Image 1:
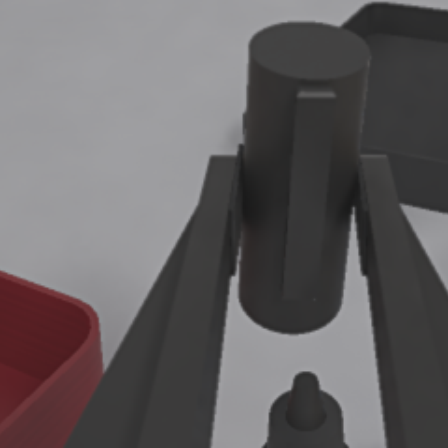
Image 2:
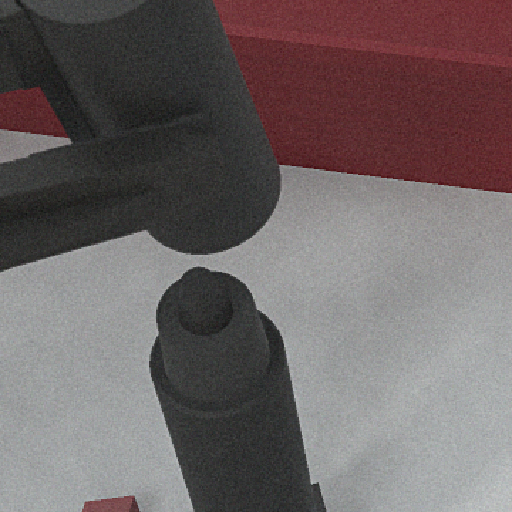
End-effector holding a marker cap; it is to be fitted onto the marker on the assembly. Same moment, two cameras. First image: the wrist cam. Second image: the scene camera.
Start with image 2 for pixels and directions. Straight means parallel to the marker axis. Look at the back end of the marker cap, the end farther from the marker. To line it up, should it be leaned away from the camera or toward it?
Away
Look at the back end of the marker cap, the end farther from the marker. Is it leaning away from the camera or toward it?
Toward it
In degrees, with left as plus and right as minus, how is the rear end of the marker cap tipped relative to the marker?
+7°
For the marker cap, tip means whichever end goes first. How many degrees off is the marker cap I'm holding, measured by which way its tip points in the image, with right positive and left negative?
7°
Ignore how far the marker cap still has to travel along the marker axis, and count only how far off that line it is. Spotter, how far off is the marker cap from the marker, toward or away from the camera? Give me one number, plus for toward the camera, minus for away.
-2.8 mm
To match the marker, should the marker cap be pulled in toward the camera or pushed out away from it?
Pulled in
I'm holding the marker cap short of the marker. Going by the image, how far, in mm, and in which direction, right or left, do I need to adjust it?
4.1 mm, left
